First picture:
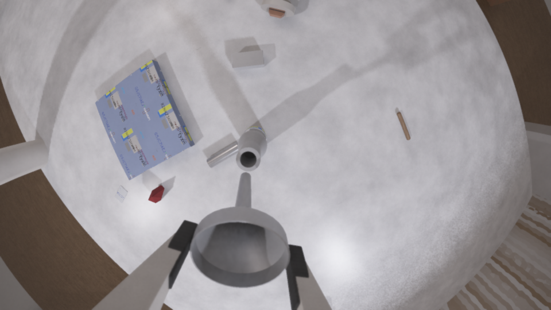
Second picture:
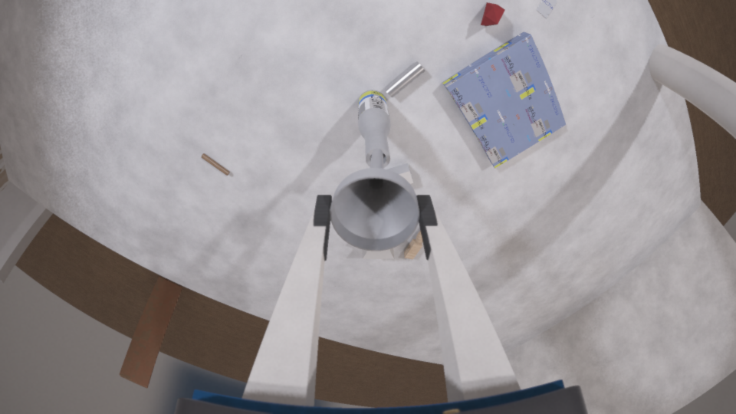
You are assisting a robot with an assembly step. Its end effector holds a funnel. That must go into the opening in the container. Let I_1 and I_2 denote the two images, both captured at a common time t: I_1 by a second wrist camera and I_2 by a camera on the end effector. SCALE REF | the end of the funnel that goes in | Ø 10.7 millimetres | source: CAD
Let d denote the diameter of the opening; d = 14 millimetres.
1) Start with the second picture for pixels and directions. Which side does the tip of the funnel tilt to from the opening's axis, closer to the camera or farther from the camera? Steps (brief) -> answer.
Tip at x=377, y=153
50 mm back along its center line: x=376, y=183
If it were straight, that would be at x=381, y=192
The difference has a component of 9.1 px closer to the camera
At about 1.28 px/mm, that's 9.1 / 1.28 = 7.1 mm
Its back end leans asin(7.1 / 50) = 8° that way, so its tip points farther from the camera
Final answer: Farther

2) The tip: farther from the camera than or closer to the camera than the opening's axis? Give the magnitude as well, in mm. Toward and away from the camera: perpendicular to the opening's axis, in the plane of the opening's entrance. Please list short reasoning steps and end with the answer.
The second picture: tip at x=377, y=153, opening at x=378, y=158
The first picture: tip at x=245, y=177, opening at x=248, y=159
Let g be the gap along the axis, d the offset away from the second picture's camera, and s the offset to the right in the second picture
s ≈ 0.0 mm
In the second picture it looks -4.2 mm out along the axis: 0.52 g + 0.86 d = -4.2
In the first picture it looks 13.9 mm out along the axis: 0.24 g - 0.96 d + 0.17 s = 13.9
Solving: g = 11.2 mm, d = -11.7 mm
Final answer: 11.7 mm closer

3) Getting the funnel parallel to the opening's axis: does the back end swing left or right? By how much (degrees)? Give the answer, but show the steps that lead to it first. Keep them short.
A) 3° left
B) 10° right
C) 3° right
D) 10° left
Tip at x=377, y=153
50 mm back along its center line: x=376, y=183
If it were straight, that would be at x=381, y=192
The difference has a component of 4.3 px left
At about 1.59 px/mm, that's 4.3 / 1.59 = 2.7 mm
Its back end leans asin(2.7 / 50) = 3° that way, so its tip points right
Final answer: C
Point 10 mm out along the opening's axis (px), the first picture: x=247, y=162
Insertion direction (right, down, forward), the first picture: [-0.02, -0.21, 0.98]
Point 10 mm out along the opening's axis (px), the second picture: x=378, y=165
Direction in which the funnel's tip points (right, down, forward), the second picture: [0.07, -0.54, 0.84]
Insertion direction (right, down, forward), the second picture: [0.00, -0.65, 0.76]
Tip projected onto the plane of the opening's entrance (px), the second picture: x=376, y=146
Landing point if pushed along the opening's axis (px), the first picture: x=246, y=173

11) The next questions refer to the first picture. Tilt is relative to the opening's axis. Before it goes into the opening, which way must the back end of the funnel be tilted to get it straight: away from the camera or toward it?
The back end must be tilted 8° toward the camera.

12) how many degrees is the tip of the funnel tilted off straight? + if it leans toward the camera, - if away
+8°
